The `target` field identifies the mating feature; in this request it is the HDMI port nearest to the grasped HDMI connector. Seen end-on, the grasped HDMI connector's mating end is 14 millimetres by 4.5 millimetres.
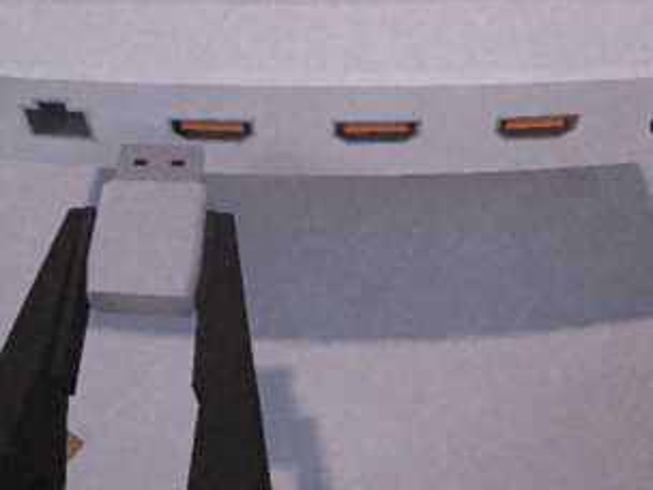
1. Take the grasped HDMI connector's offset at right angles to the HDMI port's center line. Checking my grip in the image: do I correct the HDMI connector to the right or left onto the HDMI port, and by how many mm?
Right, 7 mm

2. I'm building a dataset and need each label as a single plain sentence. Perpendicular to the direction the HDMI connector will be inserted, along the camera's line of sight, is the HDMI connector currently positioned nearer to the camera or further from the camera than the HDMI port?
It is positioned nearer to the camera.

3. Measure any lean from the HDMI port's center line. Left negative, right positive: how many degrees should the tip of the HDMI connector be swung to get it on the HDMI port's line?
2°

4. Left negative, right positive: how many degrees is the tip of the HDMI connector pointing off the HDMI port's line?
-2°
